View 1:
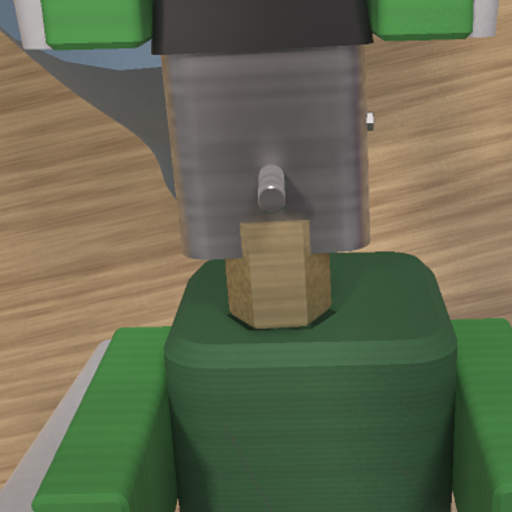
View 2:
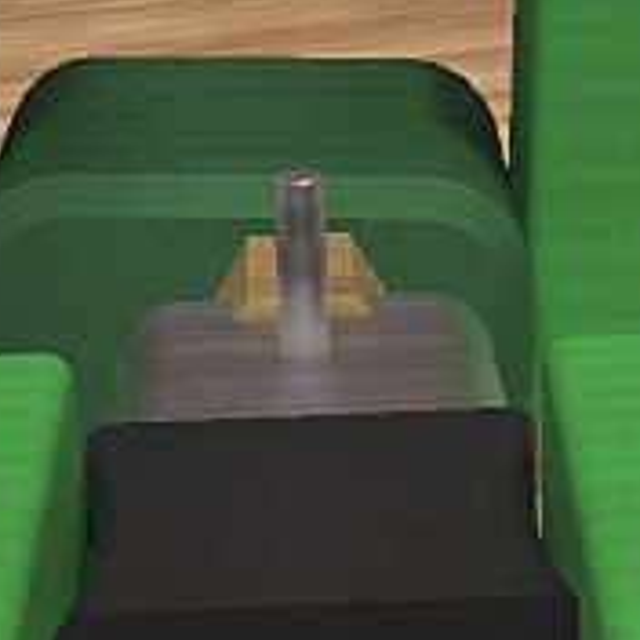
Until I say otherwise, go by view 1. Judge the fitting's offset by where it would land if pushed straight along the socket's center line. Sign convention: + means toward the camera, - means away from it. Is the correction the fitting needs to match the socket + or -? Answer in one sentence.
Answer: The correction is -.
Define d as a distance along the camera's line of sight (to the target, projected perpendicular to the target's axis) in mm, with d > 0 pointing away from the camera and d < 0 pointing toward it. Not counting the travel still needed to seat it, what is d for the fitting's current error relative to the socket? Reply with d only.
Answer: -3.7
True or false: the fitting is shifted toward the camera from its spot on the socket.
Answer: True
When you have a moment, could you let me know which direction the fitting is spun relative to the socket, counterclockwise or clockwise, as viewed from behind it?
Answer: Counterclockwise
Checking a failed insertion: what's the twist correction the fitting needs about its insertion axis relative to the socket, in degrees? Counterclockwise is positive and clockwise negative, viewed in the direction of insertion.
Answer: -2°
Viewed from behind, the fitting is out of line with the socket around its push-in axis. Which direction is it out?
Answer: Counterclockwise
